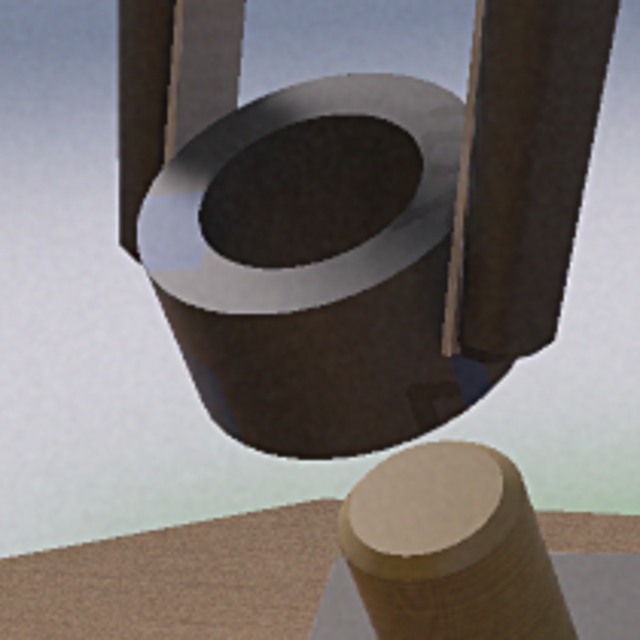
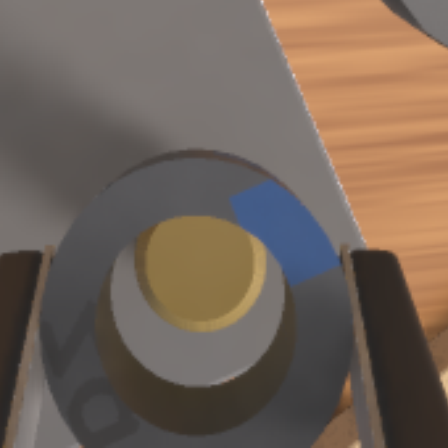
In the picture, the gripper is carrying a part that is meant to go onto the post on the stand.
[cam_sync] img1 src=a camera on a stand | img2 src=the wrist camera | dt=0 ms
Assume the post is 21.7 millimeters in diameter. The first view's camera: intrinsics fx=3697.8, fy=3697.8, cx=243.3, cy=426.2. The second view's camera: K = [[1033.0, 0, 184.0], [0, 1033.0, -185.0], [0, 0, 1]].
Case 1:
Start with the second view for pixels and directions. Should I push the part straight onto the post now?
Yes. It's lined up and straight, so slide it straight on.
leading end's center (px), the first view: [366, 337]
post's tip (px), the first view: [425, 497]
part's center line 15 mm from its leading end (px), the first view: [326, 232]
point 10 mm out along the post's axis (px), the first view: [401, 433]
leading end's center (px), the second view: [197, 290]
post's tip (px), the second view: [200, 262]
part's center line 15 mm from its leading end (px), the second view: [196, 312]
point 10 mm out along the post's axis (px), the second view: [198, 272]
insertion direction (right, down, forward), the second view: [0.03, 0.26, 0.97]
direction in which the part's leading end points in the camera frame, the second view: [0.02, 0.26, 0.97]
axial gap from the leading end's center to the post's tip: 24.5 mm
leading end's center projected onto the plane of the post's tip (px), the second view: [200, 262]
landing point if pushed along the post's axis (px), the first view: [425, 496]
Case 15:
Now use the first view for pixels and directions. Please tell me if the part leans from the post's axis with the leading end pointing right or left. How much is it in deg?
0°
